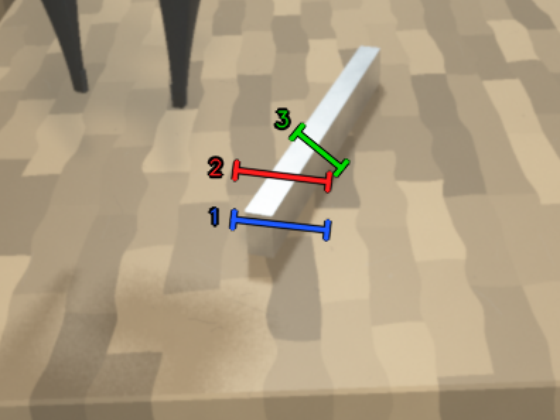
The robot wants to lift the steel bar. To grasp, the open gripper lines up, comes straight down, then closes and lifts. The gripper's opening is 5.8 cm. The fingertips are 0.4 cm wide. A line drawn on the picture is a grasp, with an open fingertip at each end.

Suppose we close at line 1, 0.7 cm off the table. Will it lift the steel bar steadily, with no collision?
No.
